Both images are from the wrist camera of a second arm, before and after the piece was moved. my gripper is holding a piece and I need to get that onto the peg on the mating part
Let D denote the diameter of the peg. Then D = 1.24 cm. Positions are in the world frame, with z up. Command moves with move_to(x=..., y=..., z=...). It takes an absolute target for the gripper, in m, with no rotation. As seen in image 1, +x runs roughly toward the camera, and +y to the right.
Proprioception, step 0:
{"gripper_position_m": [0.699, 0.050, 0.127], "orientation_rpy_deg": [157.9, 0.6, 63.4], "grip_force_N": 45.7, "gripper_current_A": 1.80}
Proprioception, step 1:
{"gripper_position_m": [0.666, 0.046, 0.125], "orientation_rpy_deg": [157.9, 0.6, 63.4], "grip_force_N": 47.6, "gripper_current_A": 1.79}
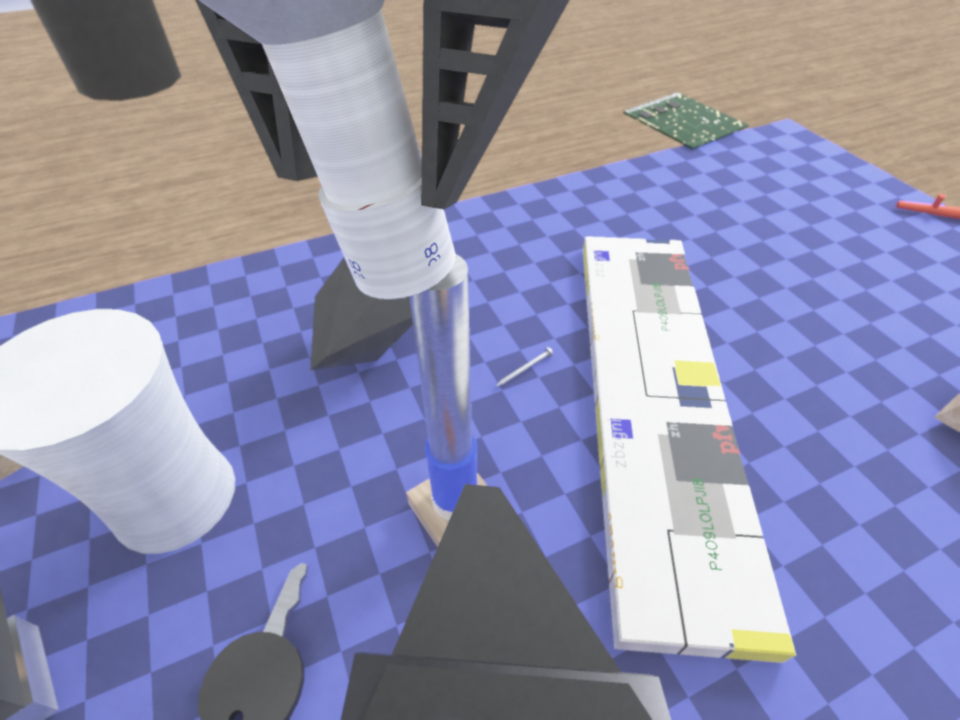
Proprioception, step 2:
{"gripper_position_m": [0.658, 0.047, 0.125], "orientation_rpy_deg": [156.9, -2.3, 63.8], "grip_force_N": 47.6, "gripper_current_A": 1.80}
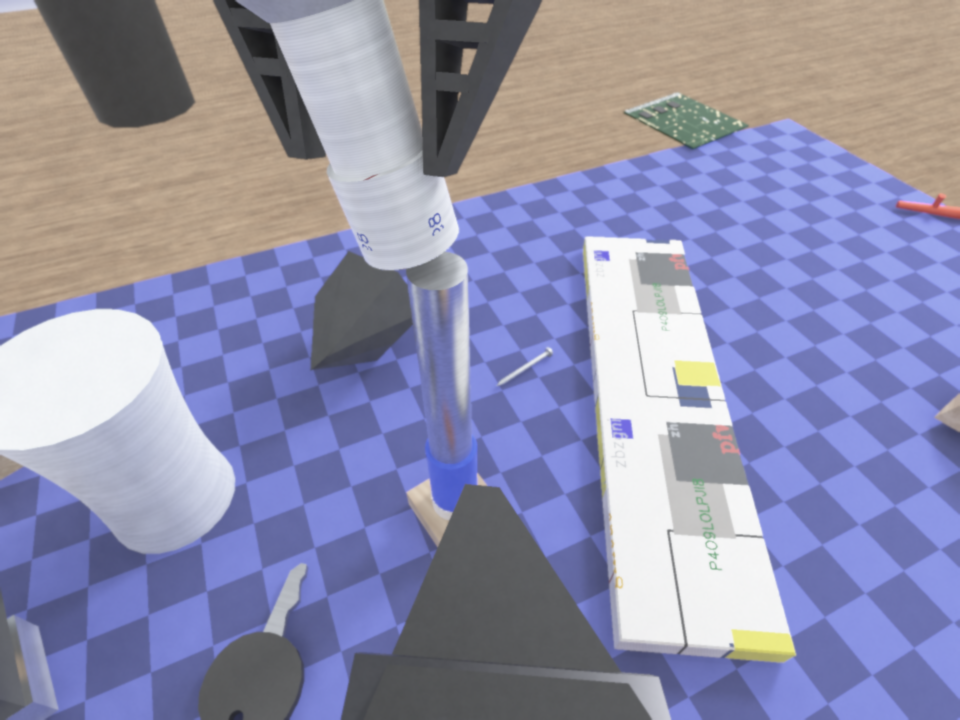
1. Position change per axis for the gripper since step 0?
[-0.041, -0.003, -0.002]

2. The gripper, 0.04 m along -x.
move_to(x=0.618, y=0.047, z=0.125)
